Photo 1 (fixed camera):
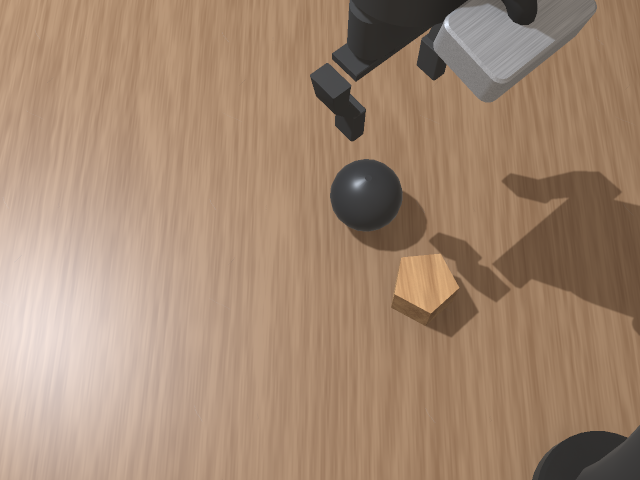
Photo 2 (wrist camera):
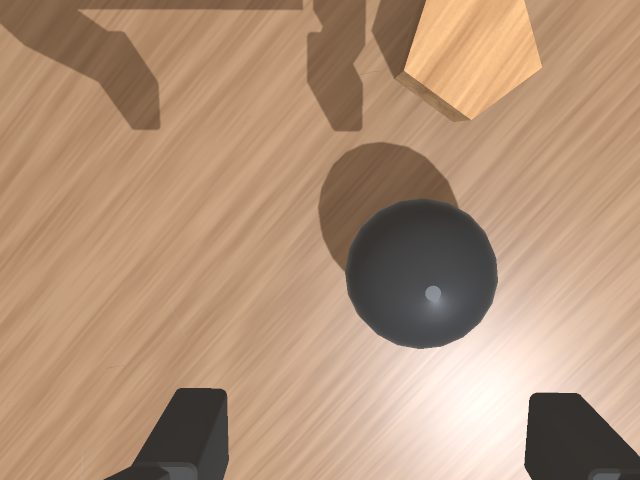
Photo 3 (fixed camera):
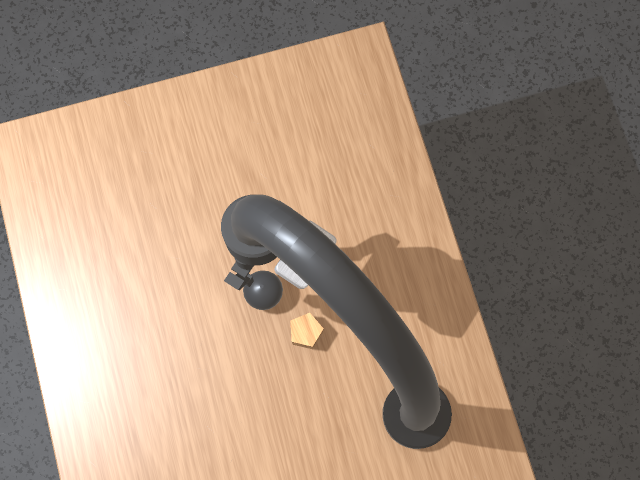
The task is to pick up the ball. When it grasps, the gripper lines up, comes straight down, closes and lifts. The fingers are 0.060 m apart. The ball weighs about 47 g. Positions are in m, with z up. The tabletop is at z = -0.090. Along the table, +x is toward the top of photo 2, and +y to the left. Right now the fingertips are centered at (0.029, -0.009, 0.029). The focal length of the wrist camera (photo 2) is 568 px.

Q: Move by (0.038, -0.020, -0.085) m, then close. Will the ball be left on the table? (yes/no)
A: yes

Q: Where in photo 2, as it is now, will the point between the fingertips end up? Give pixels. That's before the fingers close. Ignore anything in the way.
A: (419, 196)
